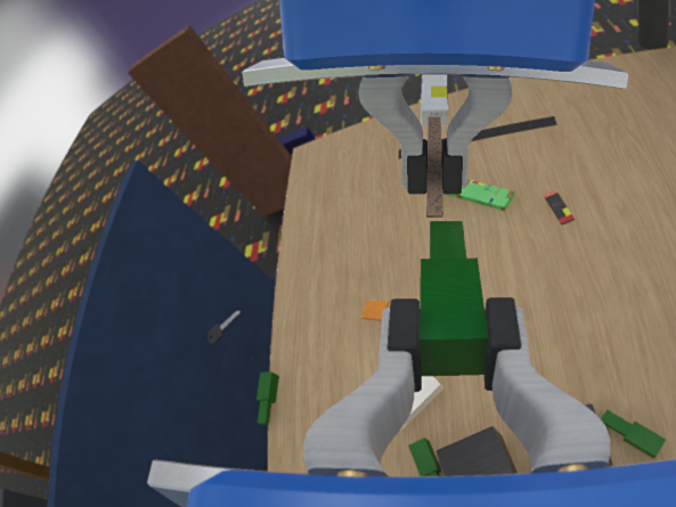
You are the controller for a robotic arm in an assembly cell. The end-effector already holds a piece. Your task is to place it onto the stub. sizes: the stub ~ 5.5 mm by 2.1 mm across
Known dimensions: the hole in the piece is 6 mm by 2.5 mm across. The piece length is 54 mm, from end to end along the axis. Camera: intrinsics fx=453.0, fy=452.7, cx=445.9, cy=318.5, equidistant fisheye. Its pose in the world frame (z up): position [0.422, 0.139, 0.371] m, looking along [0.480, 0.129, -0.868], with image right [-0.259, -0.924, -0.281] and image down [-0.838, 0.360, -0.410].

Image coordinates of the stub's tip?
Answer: (434, 216)
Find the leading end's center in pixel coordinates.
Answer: (446, 229)
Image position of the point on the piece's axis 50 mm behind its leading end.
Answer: (452, 345)
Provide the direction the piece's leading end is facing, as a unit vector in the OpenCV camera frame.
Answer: [-0.03, -0.71, 0.70]
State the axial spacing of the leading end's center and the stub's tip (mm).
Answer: 5.9 mm
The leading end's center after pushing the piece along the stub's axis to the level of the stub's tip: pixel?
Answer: (445, 217)
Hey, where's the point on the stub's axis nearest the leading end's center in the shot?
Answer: (434, 228)
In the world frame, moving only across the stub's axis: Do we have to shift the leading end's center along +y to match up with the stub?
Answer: yes
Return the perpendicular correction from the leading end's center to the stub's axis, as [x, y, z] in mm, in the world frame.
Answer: [0.9, 3.2, 1.7]
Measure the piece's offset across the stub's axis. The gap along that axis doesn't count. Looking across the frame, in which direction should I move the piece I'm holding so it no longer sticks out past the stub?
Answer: To the left.
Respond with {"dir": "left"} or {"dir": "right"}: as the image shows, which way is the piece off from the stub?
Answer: {"dir": "right"}
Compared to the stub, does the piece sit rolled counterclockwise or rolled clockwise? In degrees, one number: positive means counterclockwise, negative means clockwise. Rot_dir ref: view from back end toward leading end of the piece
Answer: 1
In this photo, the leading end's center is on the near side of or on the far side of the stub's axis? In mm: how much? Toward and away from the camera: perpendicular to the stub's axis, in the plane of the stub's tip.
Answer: far side, 0.7 mm
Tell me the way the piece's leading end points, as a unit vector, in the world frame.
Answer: [0.94, -0.13, -0.31]
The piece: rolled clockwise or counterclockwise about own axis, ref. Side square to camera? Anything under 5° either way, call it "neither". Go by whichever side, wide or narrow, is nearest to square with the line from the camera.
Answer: neither
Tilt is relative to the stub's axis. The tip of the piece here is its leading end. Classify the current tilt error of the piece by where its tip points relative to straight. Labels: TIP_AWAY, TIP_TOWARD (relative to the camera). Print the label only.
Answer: TIP_AWAY
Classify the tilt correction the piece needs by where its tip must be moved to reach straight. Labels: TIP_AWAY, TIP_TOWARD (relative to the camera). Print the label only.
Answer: TIP_TOWARD
